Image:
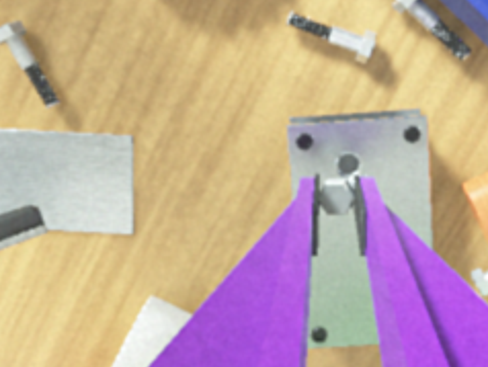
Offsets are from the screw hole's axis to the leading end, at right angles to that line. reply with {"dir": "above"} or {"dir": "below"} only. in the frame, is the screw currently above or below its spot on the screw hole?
{"dir": "below"}
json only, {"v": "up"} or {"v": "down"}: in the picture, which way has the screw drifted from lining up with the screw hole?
{"v": "down"}
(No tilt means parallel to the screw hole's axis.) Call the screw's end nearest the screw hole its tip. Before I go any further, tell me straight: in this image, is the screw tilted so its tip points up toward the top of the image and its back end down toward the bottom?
No
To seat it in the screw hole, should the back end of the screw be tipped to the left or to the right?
right
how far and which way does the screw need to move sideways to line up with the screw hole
2.7 mm left
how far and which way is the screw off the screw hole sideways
2.7 mm right
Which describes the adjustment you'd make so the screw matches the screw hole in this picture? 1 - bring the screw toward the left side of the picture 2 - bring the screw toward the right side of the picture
1
